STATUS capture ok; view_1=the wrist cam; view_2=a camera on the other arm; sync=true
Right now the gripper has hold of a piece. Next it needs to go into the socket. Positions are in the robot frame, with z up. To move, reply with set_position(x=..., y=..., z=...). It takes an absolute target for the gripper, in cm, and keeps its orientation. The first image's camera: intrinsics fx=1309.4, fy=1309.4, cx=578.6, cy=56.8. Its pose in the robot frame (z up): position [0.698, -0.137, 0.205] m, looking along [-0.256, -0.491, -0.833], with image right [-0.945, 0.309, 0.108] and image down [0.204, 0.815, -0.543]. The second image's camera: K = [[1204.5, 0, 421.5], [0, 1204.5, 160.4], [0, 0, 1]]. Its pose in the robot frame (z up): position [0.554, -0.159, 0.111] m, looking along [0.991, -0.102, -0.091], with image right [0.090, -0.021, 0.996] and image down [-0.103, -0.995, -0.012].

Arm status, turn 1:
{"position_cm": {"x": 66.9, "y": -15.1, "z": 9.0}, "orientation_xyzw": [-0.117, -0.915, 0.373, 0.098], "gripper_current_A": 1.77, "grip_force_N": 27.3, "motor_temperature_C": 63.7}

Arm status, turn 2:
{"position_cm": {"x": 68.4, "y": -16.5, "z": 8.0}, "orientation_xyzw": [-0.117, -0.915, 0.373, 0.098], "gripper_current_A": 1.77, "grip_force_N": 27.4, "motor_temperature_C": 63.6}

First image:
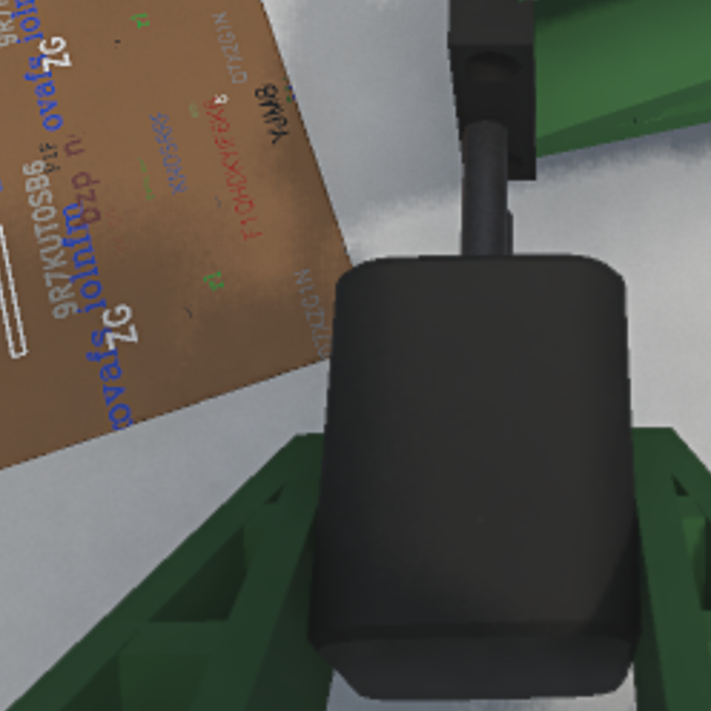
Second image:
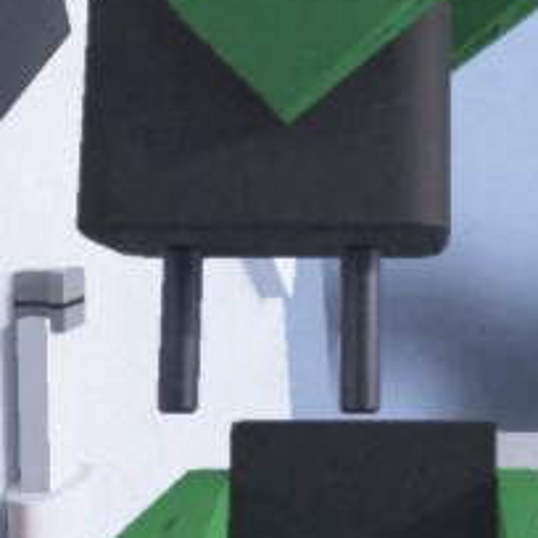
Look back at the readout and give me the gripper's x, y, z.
{"x": 68.4, "y": -16.5, "z": 8.0}
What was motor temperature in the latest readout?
63.6 C
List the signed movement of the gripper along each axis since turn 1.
{"x": 1.5, "y": -1.4, "z": -1.0}
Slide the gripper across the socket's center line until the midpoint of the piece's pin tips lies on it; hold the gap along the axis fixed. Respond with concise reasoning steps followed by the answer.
Now at {"x": 68.4, "y": -16.5, "z": 8.0}
Move by {"x": 0.0, "y": 0.0, "z": 1.0}
x: 68.4 + 0.0 = 68.4
y: -16.5 + 0.0 = -16.5
z: 8.0 + 1.0 = 9.0
Answer: set_position(x=68.4, y=-16.5, z=9.0)
